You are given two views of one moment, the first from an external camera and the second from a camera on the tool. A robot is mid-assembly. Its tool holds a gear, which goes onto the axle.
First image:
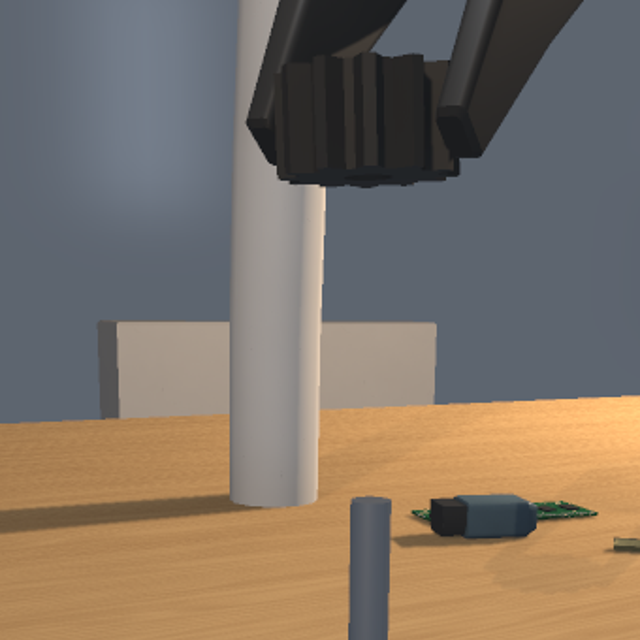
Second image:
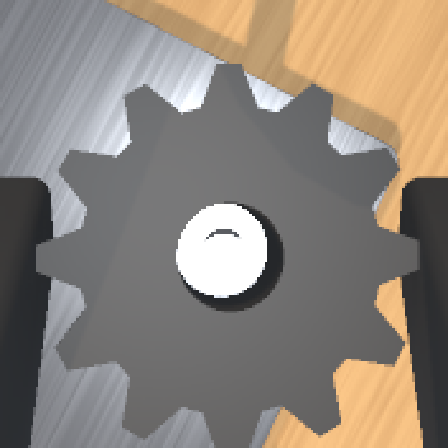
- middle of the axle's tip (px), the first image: (371, 500)
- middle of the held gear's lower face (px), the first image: (368, 177)
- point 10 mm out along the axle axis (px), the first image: (371, 452)
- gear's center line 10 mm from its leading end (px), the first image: (367, 123)
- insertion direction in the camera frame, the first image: [-0.02, 0.97, 0.23]
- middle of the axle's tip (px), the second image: (223, 262)
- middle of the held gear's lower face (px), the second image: (221, 249)
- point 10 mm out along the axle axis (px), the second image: (223, 265)
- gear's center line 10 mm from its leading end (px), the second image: (225, 253)
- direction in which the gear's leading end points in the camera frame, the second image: [-0.05, 0.17, 0.98]
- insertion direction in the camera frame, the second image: [0.00, 0.17, 0.99]
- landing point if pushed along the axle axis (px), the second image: (222, 235)
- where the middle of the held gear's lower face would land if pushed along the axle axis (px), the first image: (362, 503)
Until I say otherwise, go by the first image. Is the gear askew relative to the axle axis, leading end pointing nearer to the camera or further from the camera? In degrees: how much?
1 degree nearer
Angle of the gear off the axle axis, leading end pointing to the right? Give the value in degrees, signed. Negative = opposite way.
2
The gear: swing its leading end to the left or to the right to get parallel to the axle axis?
left
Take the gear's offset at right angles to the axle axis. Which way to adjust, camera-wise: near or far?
Far.
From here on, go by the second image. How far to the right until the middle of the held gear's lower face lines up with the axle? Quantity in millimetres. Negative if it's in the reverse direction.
0
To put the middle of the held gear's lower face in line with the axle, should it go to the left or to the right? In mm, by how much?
0 mm
